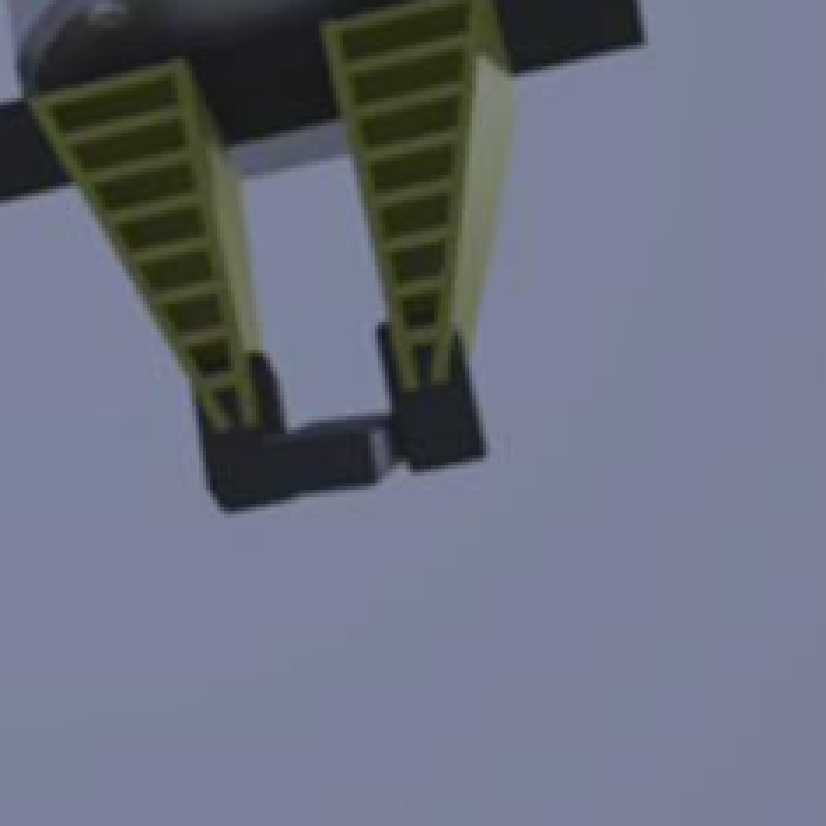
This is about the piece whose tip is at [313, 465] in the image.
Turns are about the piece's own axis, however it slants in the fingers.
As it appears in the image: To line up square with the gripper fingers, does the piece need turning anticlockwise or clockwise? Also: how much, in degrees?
Anticlockwise, 4.8°

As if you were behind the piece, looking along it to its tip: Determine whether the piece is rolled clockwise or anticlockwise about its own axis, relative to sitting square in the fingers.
Anticlockwise

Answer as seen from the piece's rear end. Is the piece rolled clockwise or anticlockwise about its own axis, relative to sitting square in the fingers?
Anticlockwise
